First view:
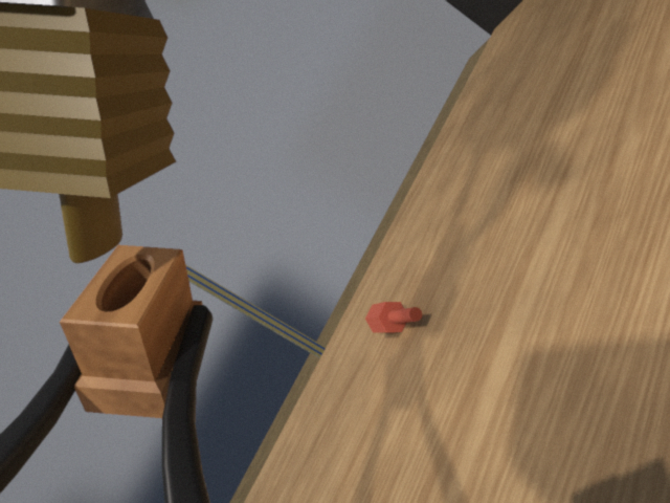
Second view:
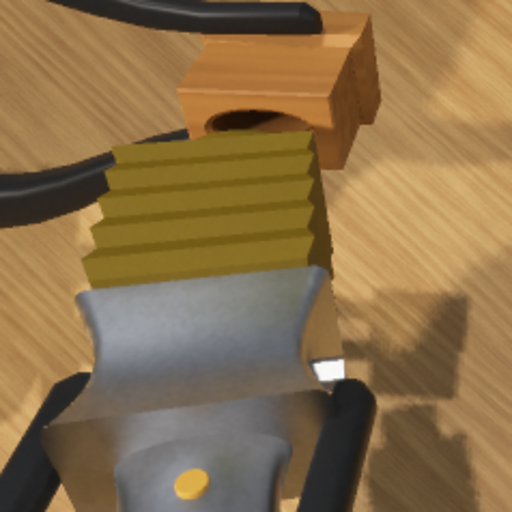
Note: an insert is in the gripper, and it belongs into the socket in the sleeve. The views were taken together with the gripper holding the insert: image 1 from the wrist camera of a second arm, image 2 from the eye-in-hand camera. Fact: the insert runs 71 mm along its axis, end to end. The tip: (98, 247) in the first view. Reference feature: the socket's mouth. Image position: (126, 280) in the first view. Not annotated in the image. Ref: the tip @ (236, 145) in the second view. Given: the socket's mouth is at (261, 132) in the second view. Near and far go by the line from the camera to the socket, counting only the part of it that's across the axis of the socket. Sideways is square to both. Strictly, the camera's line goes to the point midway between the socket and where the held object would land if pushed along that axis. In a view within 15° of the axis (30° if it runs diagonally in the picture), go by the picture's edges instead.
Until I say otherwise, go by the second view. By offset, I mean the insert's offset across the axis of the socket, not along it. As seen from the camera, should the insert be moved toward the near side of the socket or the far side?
far

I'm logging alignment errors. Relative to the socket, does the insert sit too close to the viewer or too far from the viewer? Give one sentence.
It sits too close to the viewer.

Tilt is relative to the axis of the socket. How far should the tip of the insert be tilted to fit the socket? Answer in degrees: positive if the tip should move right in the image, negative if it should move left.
+12°

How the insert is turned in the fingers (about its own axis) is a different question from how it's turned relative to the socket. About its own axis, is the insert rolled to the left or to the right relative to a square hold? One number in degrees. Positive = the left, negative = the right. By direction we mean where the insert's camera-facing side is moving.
-1
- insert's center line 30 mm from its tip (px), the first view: (73, 71)
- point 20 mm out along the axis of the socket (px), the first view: (99, 189)
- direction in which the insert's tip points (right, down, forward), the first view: [-0.06, 0.92, 0.38]
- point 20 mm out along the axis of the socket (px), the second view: (220, 211)
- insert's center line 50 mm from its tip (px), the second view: (210, 407)
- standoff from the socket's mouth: 8.2 mm
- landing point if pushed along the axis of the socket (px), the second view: (252, 115)
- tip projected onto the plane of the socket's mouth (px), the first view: (109, 282)
